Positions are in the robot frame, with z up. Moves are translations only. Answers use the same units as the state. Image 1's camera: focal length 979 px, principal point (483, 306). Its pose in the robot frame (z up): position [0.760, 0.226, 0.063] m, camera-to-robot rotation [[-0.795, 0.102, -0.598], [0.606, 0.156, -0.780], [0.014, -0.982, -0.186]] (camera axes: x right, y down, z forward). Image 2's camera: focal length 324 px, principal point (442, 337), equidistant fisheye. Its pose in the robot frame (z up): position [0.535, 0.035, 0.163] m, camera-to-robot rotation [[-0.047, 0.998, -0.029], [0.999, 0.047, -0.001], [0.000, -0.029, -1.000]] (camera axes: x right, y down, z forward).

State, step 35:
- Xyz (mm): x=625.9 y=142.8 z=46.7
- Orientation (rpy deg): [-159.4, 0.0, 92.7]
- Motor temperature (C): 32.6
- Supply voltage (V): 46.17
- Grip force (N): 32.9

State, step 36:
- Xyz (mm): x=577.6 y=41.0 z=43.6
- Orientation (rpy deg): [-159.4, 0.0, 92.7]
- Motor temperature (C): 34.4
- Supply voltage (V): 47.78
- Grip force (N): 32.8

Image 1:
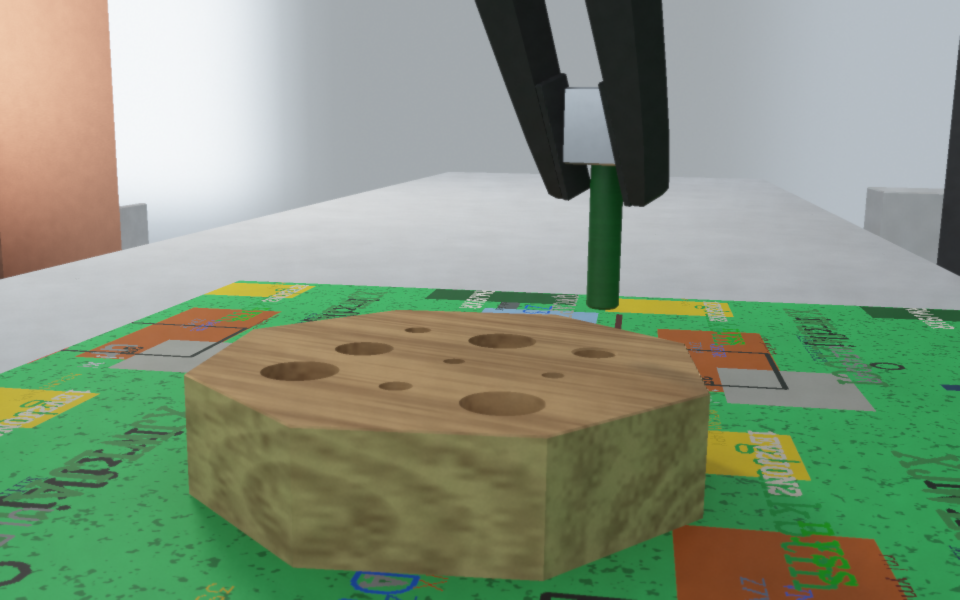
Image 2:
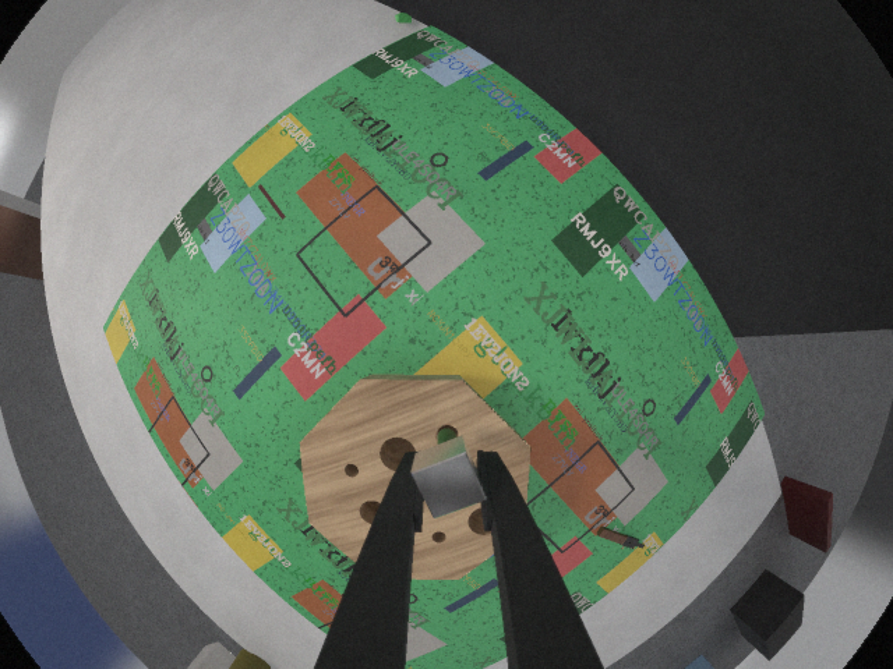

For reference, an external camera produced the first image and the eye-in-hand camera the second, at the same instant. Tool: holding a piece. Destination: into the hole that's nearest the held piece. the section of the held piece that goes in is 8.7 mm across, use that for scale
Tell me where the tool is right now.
x=577.6 y=41.0 z=43.6
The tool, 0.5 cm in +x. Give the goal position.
x=582.6 y=41.0 z=43.6
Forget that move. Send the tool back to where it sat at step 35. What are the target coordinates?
x=625.9 y=142.8 z=46.7
